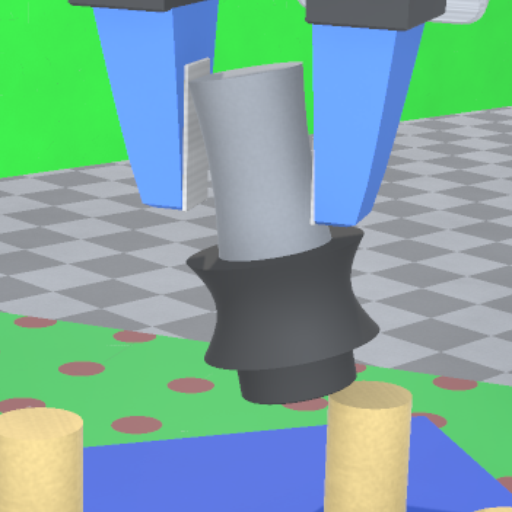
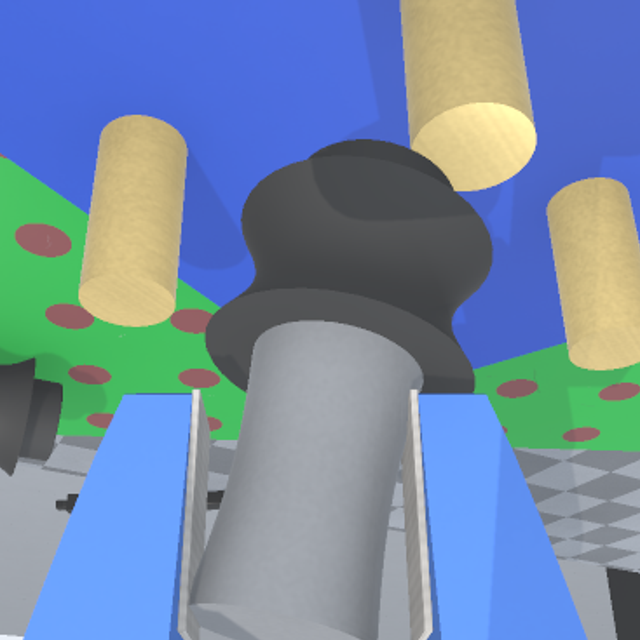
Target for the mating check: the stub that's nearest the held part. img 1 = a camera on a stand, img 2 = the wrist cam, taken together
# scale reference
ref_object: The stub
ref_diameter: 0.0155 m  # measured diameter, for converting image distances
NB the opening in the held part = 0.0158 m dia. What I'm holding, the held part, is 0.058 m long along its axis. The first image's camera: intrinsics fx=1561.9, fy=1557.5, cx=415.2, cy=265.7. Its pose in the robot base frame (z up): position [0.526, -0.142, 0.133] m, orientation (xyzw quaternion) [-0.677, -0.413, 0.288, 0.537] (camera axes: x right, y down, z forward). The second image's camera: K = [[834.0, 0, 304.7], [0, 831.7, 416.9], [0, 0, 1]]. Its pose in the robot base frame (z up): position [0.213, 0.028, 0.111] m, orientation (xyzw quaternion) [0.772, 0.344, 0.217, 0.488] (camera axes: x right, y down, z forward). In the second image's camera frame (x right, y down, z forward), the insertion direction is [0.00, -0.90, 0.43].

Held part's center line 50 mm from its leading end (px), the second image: [294, 560]
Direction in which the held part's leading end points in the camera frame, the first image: [0.15, 0.97, 0.21]
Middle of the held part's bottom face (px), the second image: [375, 197]

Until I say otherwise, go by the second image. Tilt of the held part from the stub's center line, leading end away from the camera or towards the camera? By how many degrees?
Away, 2 degrees

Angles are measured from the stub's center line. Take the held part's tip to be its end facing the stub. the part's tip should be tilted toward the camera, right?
yes
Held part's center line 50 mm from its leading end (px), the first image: [252, 116]
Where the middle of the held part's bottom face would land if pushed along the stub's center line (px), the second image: [374, 184]
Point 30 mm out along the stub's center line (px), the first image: [378, 237]

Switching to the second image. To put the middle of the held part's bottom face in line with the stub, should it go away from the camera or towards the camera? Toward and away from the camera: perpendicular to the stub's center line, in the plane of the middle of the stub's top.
Towards

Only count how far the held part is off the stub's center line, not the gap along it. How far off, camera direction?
4.1 mm too far from the camera.
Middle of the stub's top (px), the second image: [472, 149]
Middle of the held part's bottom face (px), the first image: [299, 386]
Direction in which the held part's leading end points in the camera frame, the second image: [0.21, -0.88, 0.42]
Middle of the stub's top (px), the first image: [370, 394]
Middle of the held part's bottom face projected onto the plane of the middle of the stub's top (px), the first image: [299, 397]
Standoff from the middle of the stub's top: 2.3 mm
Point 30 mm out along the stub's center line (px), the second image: [496, 357]

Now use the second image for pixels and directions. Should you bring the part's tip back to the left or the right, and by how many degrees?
The left, 12°
